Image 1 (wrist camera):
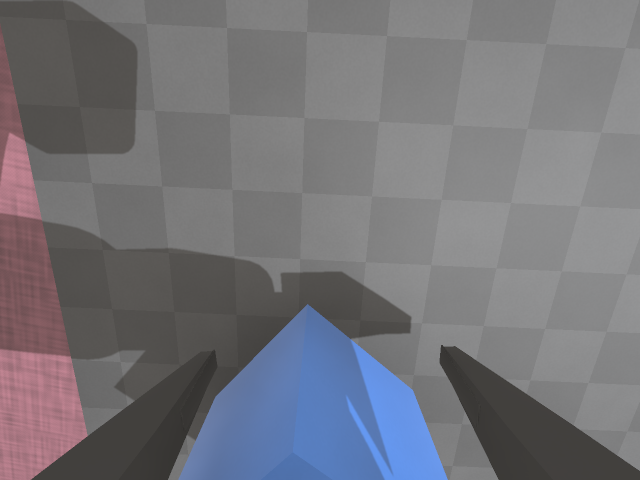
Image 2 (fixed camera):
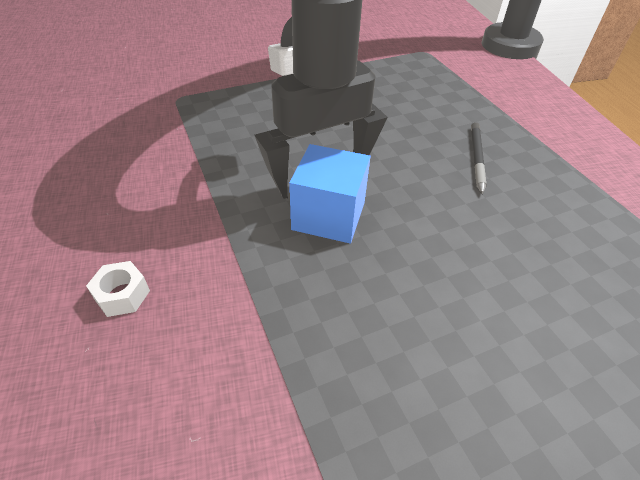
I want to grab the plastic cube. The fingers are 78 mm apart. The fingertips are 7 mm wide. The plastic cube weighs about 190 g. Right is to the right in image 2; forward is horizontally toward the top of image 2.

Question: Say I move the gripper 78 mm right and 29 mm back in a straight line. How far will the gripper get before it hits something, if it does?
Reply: About 9 mm
